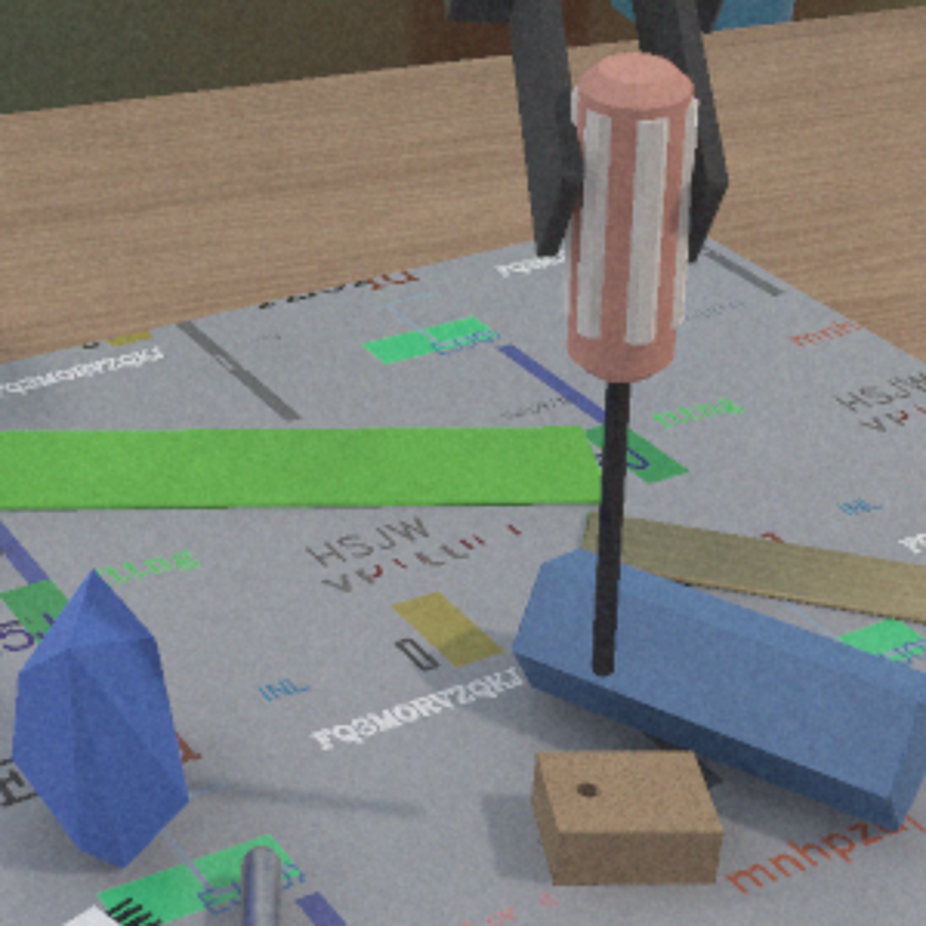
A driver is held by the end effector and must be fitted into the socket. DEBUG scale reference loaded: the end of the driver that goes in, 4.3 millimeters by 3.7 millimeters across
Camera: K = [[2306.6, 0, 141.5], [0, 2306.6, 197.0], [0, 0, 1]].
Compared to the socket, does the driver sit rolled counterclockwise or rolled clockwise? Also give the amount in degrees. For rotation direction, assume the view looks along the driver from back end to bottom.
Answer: Can't tell exactly from this view: somewhere between 36 degrees clockwise and 15 degrees counterclockwise. A closer look or another angle would help.

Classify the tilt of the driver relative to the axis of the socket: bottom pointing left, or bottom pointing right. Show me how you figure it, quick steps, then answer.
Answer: Bottom at [602, 671]
50 mm back along its center line: [615, 444]
If it were straight, that would be at [630, 437]
The difference has a component of 14.0 px left
At about 5.83 px/mm, that's 14.0 / 5.83 = 2.4 mm
Its back end leans asin(2.4 / 50) = 3° that way, so its bottom points right
Final answer: right

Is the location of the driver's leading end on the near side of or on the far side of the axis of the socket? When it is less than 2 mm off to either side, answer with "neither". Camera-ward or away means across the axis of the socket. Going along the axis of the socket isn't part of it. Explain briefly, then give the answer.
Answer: Bottom at [602, 671], socket at [587, 789]
Gap along the axis ≈ 26.6 mm
Pushed straight in, it lands at [588, 787]
Its miss has a component of 2.9 px to the far side
Scale that way ≈ 3.31 px/mm
Offset = 2.9 / 3.31 = 0.9 mm
Final answer: neither

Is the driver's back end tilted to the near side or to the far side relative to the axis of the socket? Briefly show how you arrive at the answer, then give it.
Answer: If it were straight, the driver would be seen about 55° from end-on
It's seen about 51° from end-on
Its back end leans 55 - 51 = 4° to the near side, so its bottom points to the far side
Final answer: near side
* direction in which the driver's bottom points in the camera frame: [0.05, 0.89, 0.46]
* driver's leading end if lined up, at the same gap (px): [601, 674]
